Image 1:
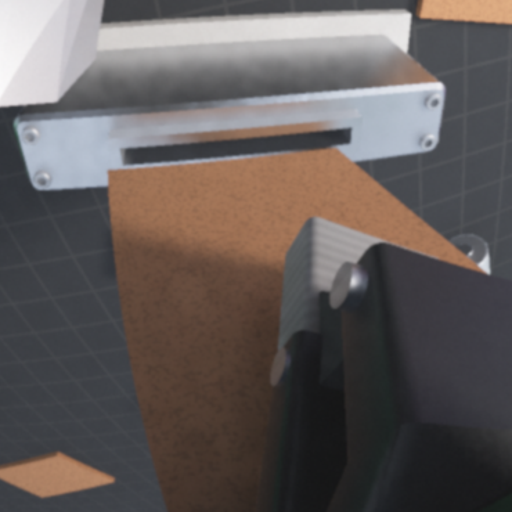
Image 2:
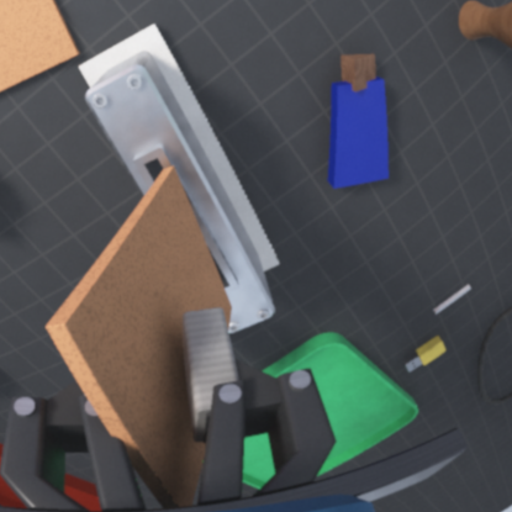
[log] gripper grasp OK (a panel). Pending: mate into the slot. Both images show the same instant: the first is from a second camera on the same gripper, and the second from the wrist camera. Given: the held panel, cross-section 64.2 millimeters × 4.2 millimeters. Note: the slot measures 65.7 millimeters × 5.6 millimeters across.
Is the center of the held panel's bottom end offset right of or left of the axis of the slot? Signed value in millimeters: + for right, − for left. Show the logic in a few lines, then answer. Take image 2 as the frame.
Leading end at [200, 242], slot at [190, 230]
Gap along the axis ≈ 5.7 mm
Pushed straight in, it lands at [199, 235]
Its miss has a component of 8.6 px right
Scale that way ≈ 2.56 px/mm
Offset = 8.6 / 2.56 = 3.4 mm
Final answer: +3.4

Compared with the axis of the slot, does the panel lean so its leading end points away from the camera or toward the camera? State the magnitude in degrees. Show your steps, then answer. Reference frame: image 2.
Leading end at [200, 242]
50 mm back along its center line: [175, 318]
If it were straight, that would be at [207, 329]
The difference has a component of 11.7 px toward the camera
At about 2.54 px/mm, that's 11.7 / 2.54 = 4.6 mm
Its rear end leans asin(4.6 / 50) = 5° that way, so its leading end points away from the camera
Final answer: away, 5°

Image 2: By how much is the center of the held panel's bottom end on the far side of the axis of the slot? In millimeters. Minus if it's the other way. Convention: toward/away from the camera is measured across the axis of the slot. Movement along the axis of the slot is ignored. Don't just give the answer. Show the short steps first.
Image 2: leading end at [200, 242], slot at [190, 230]
Image 1: leading end at [227, 166], slot at [238, 147]
Let g be the gap along the axis, d the offset away from image 2's camera, and s the offset to the right in image 2
s ≈ 3.4 mm
In image 2 it looks 5.0 mm out along the axis: 0.49 g + 0.87 d - 0.02 s = 5.0
In image 1 it looks 4.4 mm out along the axis: 0.53 g - 0.42 d + 0.73 s = 4.4
Solving: g = 5.7 mm, d = 2.6 mm
Final answer: +2.6

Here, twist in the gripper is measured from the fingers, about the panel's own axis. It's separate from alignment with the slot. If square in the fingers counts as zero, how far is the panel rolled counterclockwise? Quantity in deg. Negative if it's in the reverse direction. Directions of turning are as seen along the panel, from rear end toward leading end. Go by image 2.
+18

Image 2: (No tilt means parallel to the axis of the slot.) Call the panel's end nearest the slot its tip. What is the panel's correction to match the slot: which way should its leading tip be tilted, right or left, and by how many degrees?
Left, 10 degrees

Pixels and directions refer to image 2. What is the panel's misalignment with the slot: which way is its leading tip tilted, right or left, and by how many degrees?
Right, 10 degrees

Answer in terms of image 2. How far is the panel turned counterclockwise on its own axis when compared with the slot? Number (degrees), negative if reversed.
-5

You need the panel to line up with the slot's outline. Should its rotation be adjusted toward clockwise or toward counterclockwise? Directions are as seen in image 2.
It should be adjusted toward counterclockwise.
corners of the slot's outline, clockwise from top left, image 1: [119, 148], [352, 127], [350, 144], [122, 165]
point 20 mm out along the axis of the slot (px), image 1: [248, 189]
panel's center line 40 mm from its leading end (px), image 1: [278, 248]
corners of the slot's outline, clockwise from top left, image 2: [143, 164], [157, 157], [230, 285], [218, 291]
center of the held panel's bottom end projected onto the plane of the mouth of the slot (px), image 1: [225, 155]

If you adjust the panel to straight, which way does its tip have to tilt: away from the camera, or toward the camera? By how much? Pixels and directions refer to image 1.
Toward the camera, 6 degrees
